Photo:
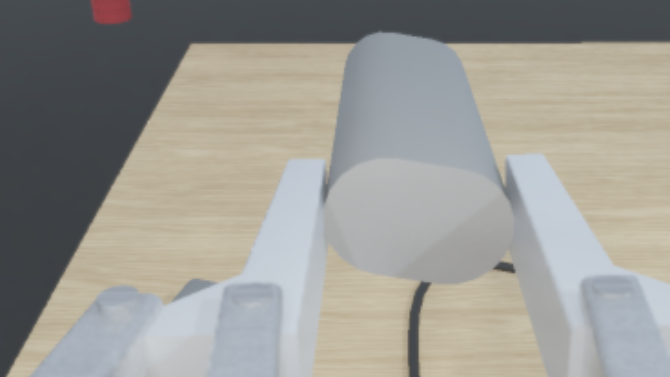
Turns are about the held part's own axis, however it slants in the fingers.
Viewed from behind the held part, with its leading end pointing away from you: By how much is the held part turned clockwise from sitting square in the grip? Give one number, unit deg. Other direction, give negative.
+11.2
